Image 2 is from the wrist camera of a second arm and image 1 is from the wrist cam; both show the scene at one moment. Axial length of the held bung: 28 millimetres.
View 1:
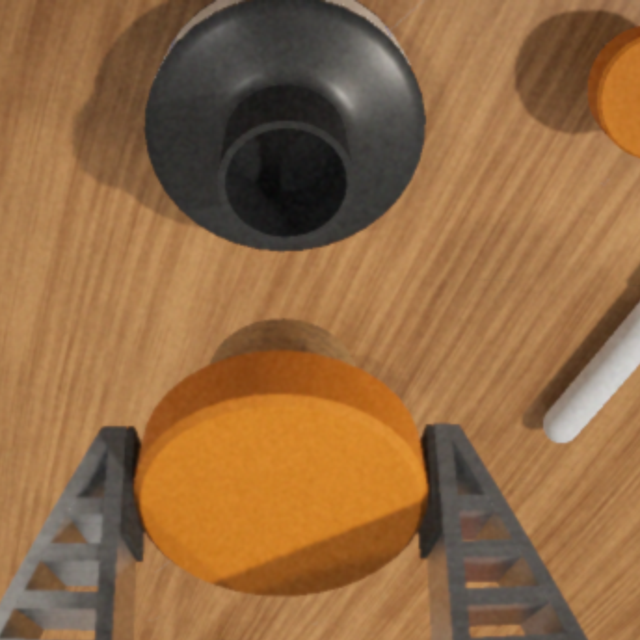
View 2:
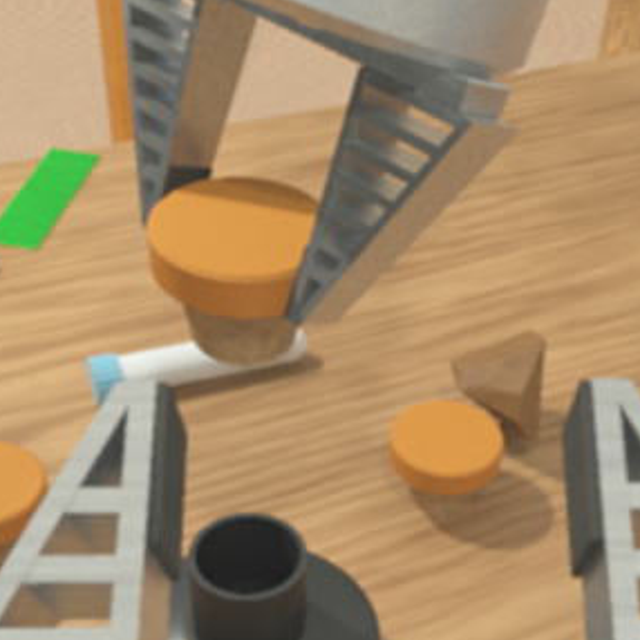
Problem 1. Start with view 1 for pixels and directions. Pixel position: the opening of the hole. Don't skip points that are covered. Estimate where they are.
(286, 184)
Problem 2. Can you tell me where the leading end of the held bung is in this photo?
(282, 379)
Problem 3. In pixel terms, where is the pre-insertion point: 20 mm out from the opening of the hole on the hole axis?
(286, 222)
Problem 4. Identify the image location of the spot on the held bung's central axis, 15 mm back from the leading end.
(281, 446)
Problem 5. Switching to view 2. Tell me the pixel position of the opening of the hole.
(247, 554)
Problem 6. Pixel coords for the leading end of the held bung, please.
(243, 332)
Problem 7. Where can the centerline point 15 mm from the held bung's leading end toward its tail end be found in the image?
(243, 275)
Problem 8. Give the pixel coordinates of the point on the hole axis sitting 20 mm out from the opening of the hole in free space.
(246, 501)
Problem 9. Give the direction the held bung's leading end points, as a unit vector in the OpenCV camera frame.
[-0.10, 0.71, 0.70]
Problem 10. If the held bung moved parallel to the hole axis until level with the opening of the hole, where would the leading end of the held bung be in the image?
(250, 557)
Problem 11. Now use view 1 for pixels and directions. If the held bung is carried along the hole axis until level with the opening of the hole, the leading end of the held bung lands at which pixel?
(281, 183)
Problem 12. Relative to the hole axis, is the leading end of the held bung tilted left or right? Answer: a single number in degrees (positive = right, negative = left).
1
